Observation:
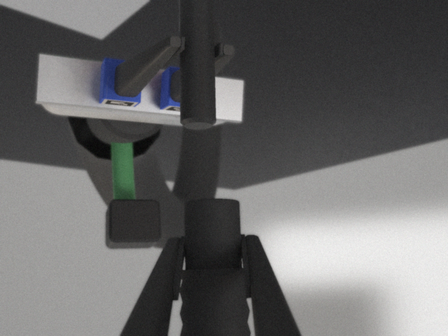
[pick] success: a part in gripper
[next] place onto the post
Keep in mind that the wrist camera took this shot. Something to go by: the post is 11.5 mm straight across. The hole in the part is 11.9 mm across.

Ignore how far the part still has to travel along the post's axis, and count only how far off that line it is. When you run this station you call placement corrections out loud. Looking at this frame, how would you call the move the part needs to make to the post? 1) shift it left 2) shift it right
1

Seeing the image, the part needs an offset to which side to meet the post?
The left

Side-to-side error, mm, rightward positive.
3.8 mm

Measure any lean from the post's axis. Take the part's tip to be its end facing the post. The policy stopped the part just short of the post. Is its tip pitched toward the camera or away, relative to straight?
Its tip is pitched away from the camera.
